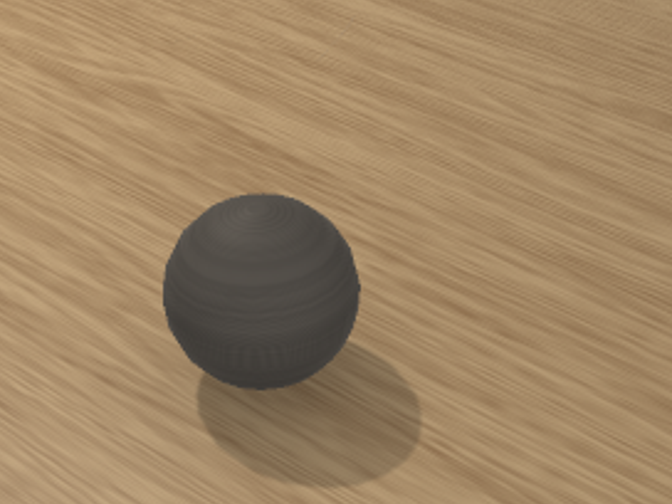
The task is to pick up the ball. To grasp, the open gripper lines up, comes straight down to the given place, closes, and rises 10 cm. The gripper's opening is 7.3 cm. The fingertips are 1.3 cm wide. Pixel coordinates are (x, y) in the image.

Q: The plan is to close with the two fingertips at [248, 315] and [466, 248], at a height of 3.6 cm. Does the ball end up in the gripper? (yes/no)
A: no
